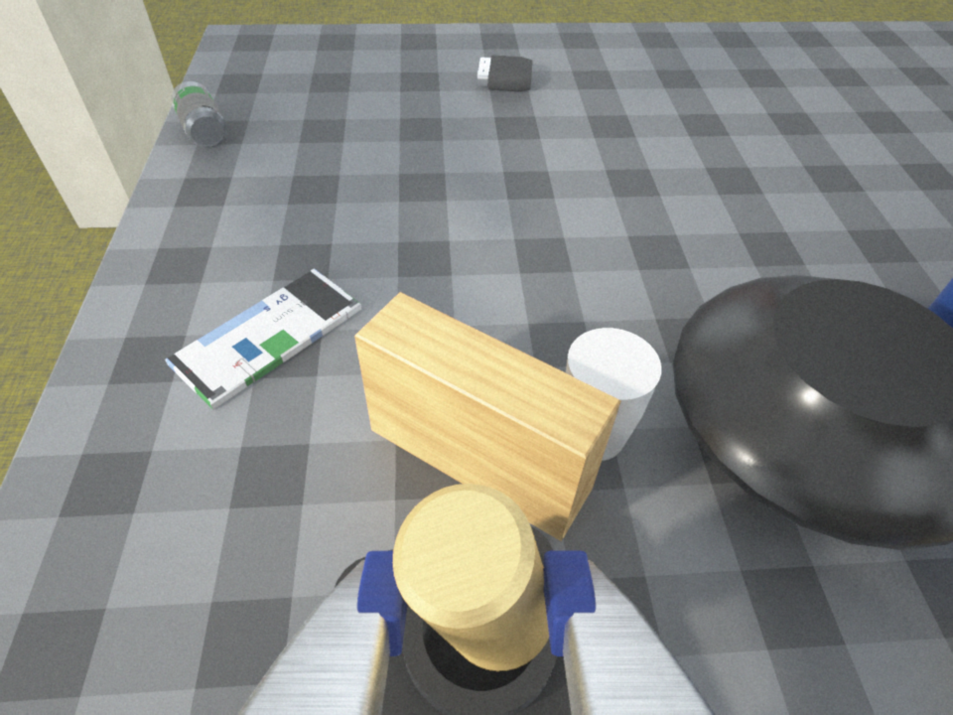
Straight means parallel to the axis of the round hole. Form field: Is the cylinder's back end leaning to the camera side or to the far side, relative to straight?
The back end leans 8° to the camera side.
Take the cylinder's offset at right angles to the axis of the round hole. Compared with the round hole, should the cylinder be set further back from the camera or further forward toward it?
Further back
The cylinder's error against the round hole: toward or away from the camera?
Toward
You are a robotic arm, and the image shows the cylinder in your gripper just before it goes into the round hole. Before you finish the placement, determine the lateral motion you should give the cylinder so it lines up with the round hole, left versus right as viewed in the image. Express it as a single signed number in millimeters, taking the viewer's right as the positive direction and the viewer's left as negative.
-4.1 mm
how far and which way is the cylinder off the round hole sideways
4.1 mm right
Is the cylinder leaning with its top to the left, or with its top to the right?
Top to the left
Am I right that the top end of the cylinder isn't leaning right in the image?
Yes
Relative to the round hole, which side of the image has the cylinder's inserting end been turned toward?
Right
